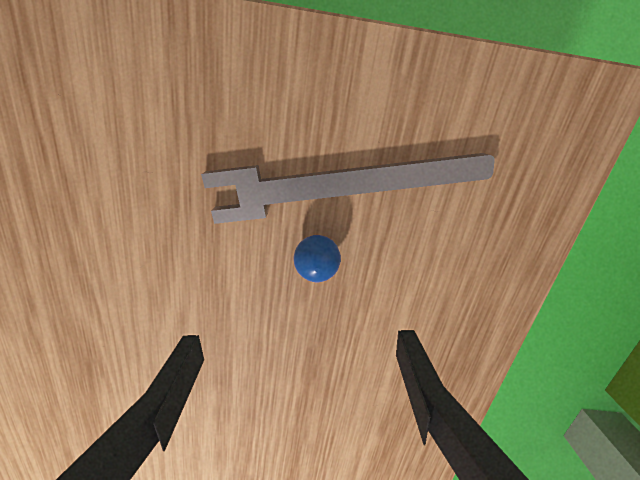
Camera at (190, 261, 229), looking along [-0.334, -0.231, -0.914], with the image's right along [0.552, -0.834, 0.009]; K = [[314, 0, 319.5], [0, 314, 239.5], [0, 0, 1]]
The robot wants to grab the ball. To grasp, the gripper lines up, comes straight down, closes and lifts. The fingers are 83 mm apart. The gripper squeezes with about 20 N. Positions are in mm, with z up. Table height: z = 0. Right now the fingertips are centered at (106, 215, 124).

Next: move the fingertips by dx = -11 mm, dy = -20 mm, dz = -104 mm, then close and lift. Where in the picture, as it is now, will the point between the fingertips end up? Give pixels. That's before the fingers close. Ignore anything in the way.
(320, 267)

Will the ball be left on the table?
No.
